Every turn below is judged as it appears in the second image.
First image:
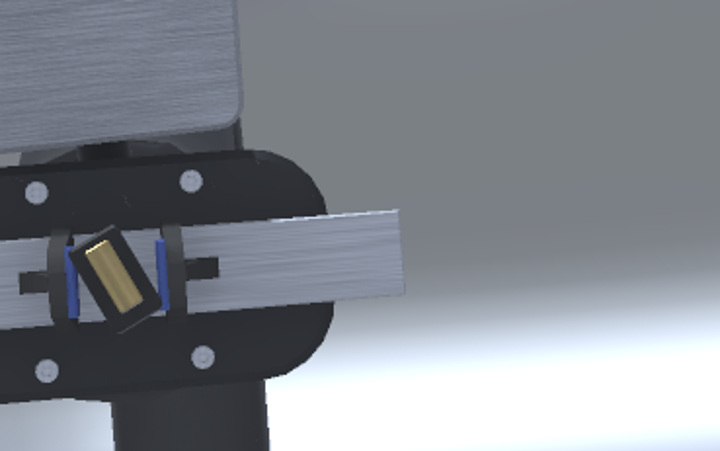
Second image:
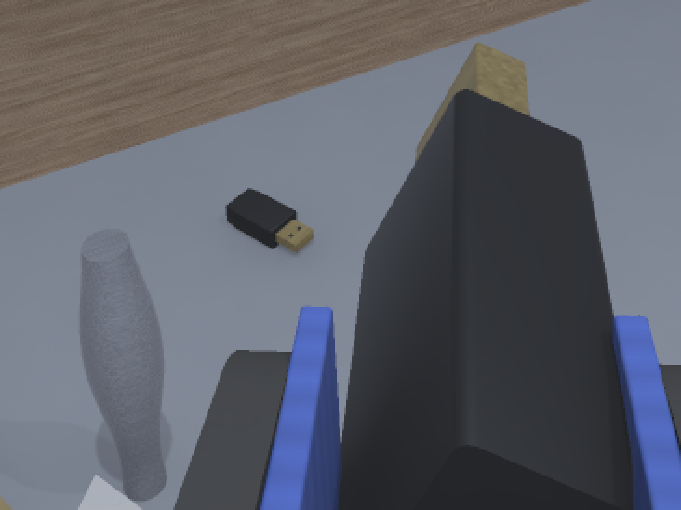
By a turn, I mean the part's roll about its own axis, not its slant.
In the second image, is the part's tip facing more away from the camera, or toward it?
Away
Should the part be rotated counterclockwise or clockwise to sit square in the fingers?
Counterclockwise
